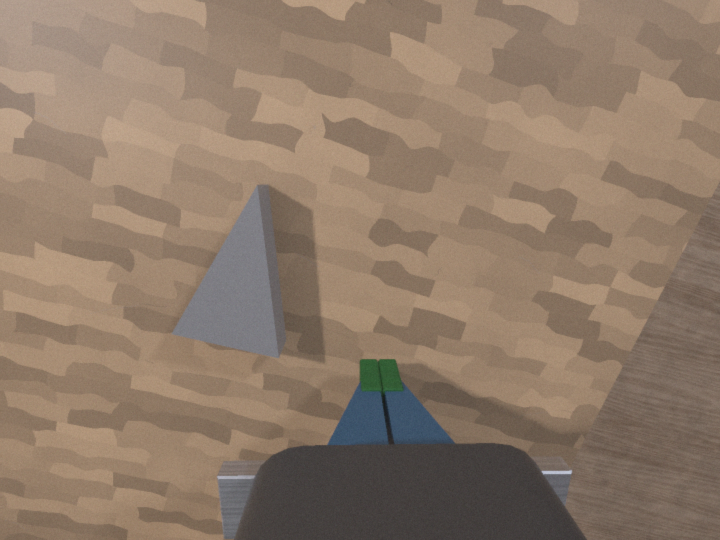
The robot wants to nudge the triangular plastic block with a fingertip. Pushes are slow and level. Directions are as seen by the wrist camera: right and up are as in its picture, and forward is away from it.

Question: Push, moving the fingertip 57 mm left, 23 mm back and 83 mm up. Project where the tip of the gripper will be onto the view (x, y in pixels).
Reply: (230, 176)

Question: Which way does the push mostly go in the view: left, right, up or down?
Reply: up

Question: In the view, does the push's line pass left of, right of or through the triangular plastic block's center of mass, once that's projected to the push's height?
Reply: Right of it

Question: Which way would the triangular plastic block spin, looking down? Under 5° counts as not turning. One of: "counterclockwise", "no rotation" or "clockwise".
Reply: counterclockwise

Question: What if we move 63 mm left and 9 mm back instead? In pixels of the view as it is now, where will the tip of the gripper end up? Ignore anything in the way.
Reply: (228, 384)

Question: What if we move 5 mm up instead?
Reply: (377, 365)
